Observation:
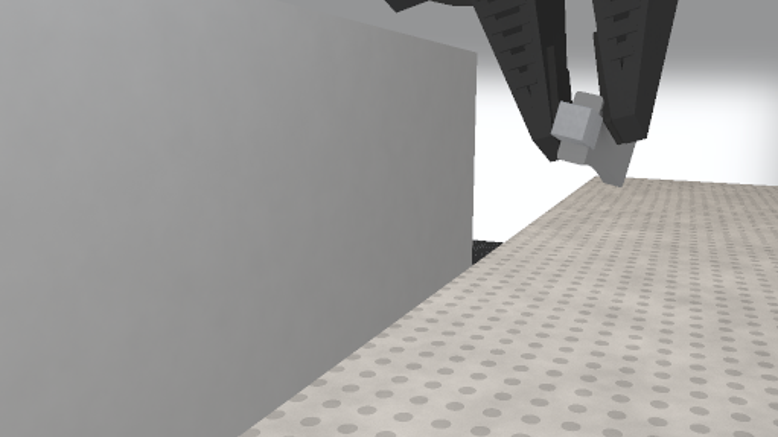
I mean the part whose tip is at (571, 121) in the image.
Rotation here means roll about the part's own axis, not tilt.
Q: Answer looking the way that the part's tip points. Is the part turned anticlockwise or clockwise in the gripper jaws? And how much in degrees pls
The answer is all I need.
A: anticlockwise, 27 degrees
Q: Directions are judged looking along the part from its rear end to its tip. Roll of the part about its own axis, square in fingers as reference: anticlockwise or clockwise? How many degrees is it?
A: anticlockwise, 27 degrees
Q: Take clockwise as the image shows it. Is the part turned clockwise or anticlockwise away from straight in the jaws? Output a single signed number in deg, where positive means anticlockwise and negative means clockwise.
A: -27
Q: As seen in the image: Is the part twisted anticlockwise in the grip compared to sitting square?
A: no
